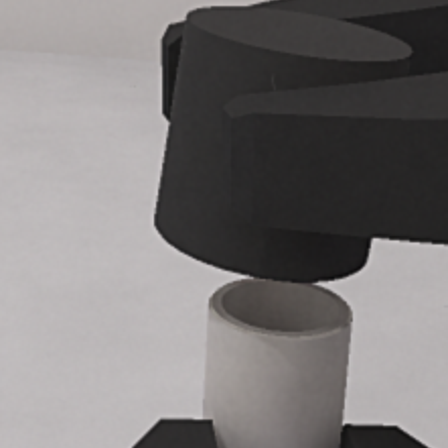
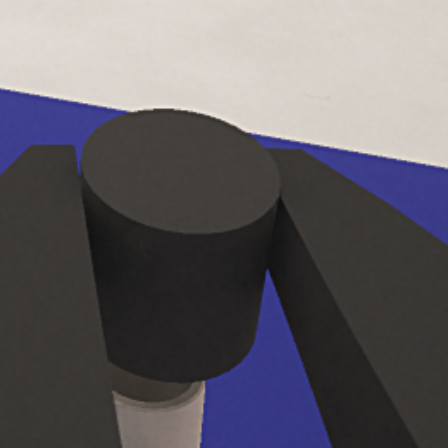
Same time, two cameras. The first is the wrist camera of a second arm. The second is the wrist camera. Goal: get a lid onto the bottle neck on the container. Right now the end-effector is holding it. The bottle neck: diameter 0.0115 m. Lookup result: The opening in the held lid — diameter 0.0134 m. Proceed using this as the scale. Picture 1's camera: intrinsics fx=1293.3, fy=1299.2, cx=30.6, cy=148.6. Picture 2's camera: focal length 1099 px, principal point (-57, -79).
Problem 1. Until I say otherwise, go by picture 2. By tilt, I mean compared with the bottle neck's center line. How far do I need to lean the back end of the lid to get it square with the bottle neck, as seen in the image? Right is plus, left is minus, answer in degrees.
-1.7°

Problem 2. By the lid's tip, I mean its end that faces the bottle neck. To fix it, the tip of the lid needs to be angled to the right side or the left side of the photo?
It needs to be angled to the right side.

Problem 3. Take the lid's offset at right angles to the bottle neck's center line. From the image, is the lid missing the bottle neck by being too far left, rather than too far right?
No

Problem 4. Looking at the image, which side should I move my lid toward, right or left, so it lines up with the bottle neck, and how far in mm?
Left, 1.4 mm

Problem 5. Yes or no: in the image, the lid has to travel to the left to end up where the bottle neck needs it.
Yes

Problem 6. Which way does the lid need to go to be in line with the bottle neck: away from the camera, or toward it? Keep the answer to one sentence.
It needs to go toward the camera.

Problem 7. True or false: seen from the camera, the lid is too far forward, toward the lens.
False

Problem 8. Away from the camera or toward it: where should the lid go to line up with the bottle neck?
Toward it

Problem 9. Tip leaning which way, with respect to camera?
Away from the camera.
